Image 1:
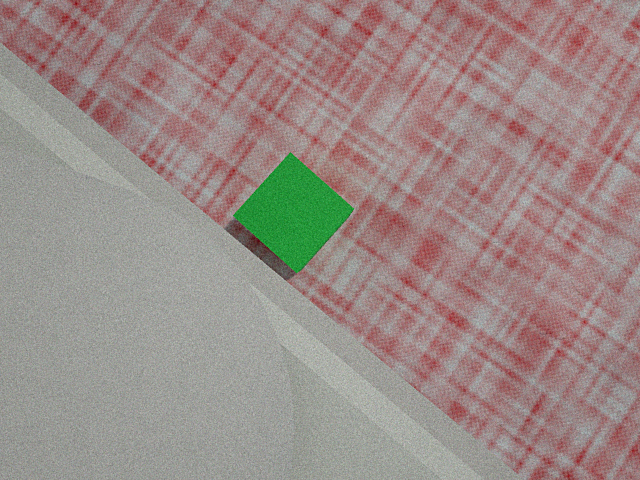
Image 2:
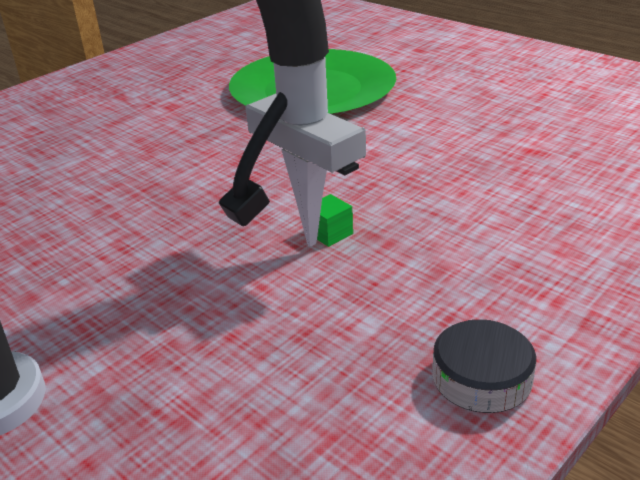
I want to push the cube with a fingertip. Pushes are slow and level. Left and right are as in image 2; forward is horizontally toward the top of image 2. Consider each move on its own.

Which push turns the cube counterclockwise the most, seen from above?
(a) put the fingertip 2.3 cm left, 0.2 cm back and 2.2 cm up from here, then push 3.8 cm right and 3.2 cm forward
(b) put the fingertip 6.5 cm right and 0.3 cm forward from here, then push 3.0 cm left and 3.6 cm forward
(b)

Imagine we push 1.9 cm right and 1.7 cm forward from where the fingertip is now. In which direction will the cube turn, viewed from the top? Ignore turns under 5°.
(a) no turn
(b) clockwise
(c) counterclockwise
c

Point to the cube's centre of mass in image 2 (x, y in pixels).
[329, 220]

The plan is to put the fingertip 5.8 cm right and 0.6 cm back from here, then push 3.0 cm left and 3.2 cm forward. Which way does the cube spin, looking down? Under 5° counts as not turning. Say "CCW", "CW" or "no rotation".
no rotation

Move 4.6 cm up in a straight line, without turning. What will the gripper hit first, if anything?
Nothing

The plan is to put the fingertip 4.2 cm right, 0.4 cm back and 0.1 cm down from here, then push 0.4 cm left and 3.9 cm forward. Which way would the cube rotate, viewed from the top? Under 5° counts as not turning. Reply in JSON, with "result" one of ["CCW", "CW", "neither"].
{"result": "CCW"}
